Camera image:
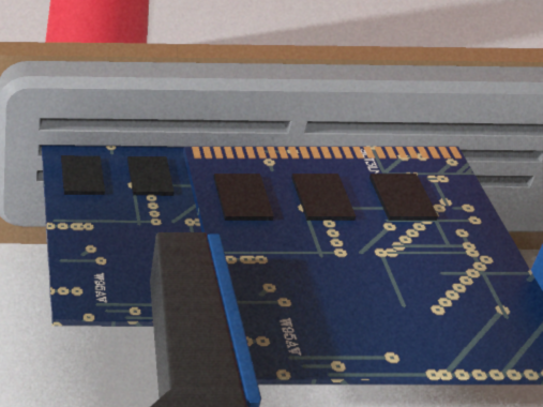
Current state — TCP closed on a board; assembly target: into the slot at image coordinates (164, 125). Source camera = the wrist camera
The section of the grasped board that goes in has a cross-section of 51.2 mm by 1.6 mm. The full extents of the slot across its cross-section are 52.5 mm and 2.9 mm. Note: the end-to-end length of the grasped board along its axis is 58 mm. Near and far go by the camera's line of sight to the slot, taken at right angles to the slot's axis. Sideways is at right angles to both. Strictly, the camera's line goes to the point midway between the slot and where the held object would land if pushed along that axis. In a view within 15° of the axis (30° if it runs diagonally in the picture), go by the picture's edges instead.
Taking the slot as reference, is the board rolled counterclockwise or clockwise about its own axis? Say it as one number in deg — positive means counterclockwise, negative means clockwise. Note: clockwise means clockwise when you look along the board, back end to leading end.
+1
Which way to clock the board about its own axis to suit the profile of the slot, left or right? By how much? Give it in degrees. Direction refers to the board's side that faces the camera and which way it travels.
1 deg right
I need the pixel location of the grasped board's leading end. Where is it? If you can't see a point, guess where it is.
[320, 148]
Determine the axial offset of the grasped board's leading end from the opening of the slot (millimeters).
22.7
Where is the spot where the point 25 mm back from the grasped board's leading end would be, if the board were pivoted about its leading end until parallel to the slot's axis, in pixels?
[355, 235]
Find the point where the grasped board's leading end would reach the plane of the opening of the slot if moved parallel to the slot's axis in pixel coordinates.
[293, 83]
